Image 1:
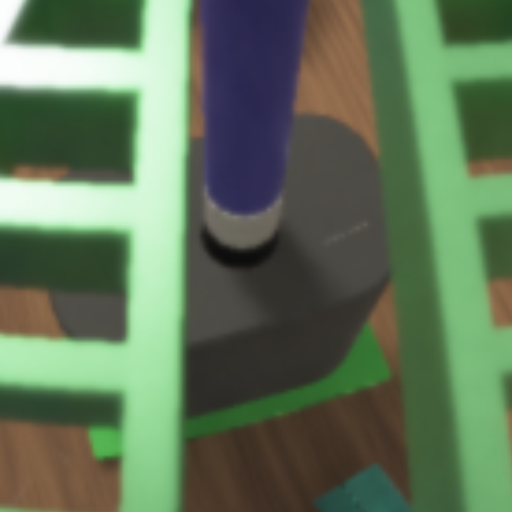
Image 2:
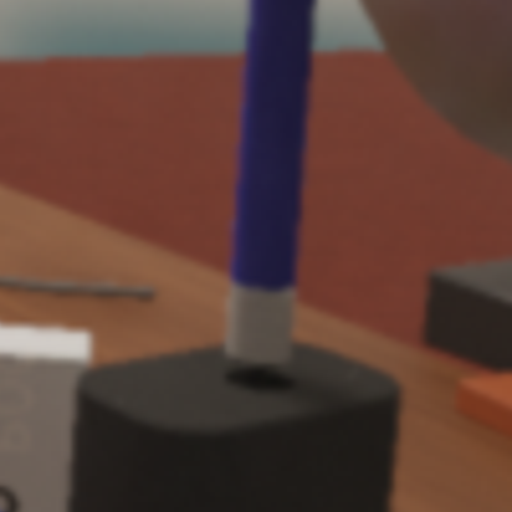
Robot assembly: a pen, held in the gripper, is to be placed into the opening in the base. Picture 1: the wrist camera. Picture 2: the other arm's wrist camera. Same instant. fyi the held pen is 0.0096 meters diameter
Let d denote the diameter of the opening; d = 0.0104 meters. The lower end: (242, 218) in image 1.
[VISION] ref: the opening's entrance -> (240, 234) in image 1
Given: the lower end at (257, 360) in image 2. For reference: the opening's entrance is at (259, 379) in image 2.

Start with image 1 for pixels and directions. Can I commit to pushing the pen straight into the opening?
No. Move the pen 0.0015 m towards the camera. Then slide it straight in.

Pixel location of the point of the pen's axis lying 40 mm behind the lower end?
(251, 57)

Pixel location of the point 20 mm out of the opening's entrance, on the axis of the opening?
(244, 174)

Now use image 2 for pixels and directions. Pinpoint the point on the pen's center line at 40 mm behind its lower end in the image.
(276, 90)

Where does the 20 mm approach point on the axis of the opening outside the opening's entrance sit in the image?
(271, 246)

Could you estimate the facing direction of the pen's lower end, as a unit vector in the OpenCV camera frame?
[-0.05, 0.99, 0.11]

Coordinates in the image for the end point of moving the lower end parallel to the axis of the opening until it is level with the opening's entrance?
(256, 376)

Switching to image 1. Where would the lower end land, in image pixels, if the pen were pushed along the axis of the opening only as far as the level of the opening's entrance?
(241, 224)

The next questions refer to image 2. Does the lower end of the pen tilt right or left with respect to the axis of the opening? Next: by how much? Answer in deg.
Right, 1 degree
